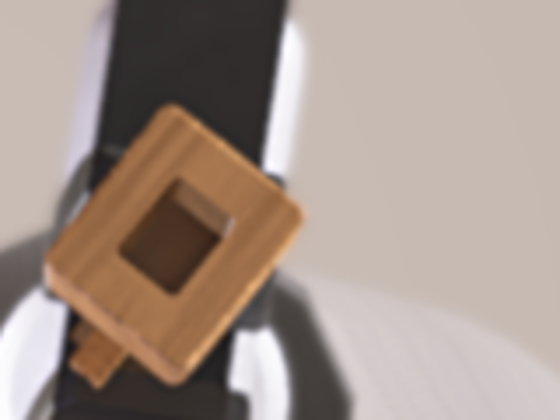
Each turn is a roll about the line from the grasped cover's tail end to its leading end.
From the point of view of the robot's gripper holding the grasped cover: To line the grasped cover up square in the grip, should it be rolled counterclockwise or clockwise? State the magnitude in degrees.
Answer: Clockwise, 30 degrees
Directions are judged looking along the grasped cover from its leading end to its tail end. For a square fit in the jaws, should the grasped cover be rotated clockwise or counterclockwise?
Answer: Counterclockwise
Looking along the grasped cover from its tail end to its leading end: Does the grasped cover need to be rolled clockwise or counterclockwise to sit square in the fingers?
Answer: Clockwise
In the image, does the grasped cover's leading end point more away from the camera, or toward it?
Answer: Toward
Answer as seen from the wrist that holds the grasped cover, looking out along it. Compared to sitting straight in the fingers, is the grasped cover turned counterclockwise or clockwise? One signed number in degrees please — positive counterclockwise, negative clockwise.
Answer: 30
